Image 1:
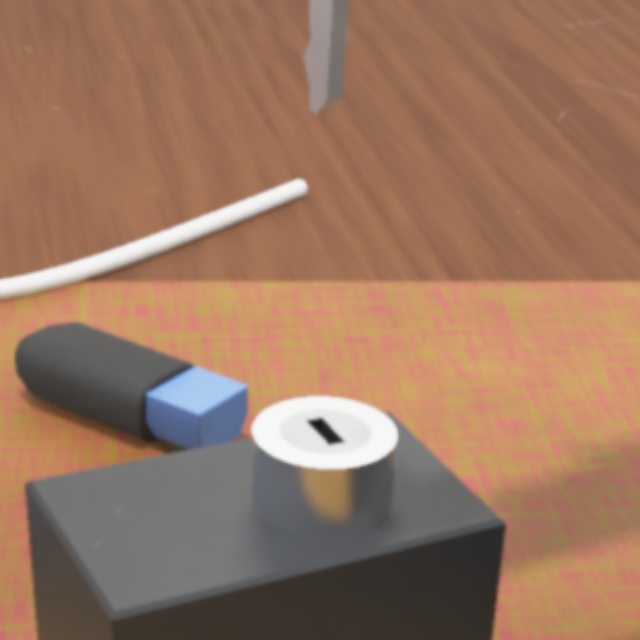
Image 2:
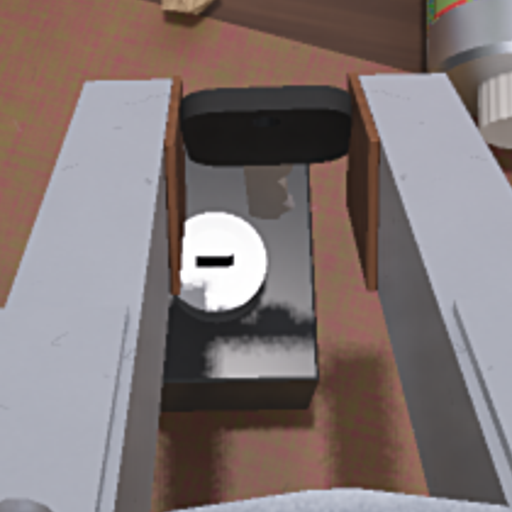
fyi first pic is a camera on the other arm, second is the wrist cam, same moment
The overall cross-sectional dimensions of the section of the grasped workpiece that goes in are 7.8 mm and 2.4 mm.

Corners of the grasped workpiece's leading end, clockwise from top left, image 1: (309, 108), (324, 107), (332, 113), (316, 114)
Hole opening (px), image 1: (325, 431)
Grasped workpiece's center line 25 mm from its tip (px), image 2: (269, 169)
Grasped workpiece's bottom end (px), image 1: (320, 110)
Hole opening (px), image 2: (215, 261)
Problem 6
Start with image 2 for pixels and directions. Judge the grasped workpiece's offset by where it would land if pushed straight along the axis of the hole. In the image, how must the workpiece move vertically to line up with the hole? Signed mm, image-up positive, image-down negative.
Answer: +2.6 mm
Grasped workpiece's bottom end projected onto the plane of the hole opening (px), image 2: (267, 273)
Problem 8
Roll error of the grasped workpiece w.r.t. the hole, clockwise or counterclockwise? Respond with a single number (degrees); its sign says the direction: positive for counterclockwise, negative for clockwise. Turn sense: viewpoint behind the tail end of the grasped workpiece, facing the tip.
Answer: 0
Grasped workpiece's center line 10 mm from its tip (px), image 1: (324, 39)
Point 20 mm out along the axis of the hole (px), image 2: (212, 236)
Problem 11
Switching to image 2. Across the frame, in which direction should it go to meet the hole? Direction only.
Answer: left
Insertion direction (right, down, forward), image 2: [0.02, 0.38, 0.93]
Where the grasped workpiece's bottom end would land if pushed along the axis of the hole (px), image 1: (310, 395)
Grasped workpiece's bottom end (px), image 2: (271, 213)
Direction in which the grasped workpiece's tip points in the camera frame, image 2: [0.06, 0.37, 0.93]
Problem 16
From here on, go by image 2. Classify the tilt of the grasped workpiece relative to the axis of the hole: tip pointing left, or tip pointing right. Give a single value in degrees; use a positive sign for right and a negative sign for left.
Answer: +2
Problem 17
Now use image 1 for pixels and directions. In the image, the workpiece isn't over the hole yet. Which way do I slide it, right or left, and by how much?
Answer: Right, 2.4 mm
